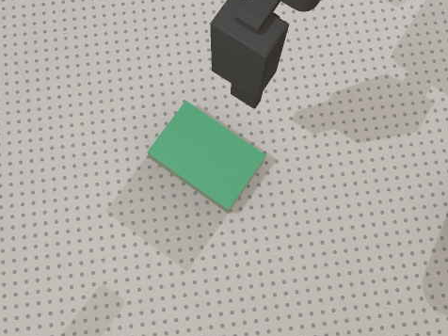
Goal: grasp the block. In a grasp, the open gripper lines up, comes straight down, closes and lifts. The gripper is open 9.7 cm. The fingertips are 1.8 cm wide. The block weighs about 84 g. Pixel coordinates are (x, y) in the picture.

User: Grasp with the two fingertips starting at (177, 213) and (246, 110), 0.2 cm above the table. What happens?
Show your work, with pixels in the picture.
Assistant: Way in: clear.
The fingers overlap it by 2.4 cm from their tips.
Width at the pads: 4.8 cm
Once gripped, the pads press on it head-on.
Weight: about 84 g
Center of mass: (206, 157), 0.4 cm horizontally from the middle of where it's gripped
The pads can hold that.
Answer: It's held firmly, and lifts cleanly.
